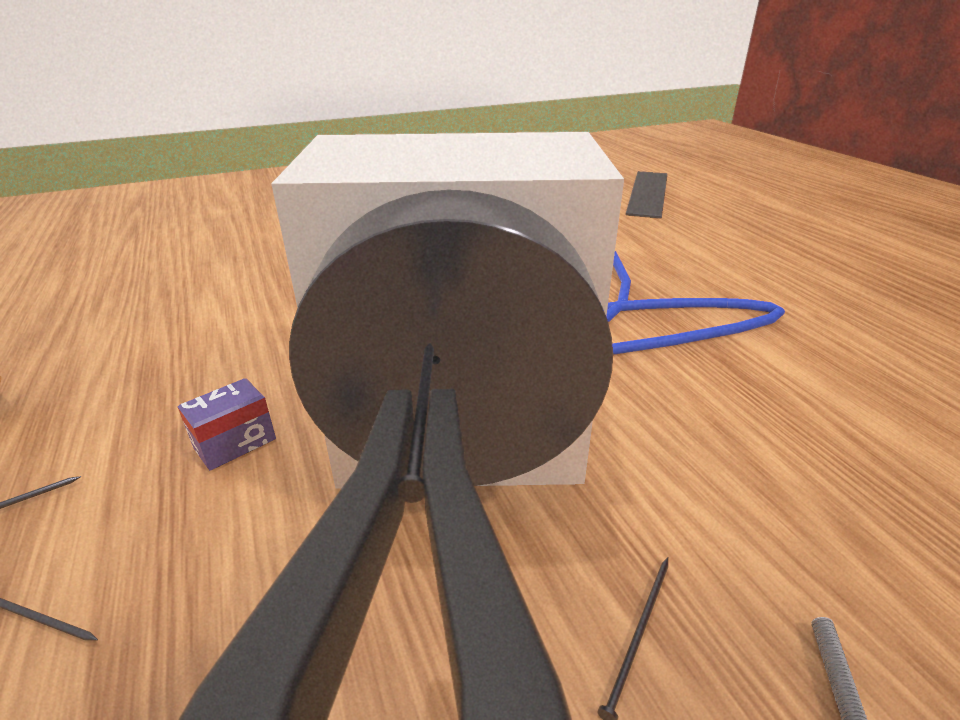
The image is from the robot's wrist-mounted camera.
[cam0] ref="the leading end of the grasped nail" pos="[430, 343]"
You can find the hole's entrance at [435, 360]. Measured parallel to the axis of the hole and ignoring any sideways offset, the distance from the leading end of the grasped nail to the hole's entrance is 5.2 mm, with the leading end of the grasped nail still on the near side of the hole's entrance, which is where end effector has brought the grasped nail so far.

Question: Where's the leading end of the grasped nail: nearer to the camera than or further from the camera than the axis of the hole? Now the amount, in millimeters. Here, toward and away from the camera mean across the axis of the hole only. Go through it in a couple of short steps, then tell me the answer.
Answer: Tip at [430, 343], hole at [435, 360]
Gap along the axis ≈ 5.2 mm
Pushed straight in, it lands at [431, 330]
Its miss has a component of 28.6 px nearer to the camera
Scale that way ≈ 3.69 px/mm
Offset = 28.6 / 3.69 = 7.8 mm
So: Nearer, 7.8 mm
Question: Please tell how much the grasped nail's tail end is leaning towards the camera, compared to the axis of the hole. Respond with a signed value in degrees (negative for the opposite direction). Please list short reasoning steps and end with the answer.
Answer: Tip at [430, 343]
30 mm back along its center line: [420, 422]
If it were straight, that would be at [420, 435]
The difference has a component of 12.5 px nearer to the camera
At about 4.43 px/mm, that's 12.5 / 4.43 = 2.8 mm
Its tail end leans asin(2.8 / 30) = 5° that way, so its tip points further from the camera
So: +5
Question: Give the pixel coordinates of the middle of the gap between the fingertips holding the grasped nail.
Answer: [422, 413]
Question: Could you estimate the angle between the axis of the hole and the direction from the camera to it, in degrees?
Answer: 34 degrees
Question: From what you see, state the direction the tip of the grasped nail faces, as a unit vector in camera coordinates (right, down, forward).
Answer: [-0.02, -0.48, 0.88]
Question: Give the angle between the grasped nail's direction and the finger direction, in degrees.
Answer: 0 degrees
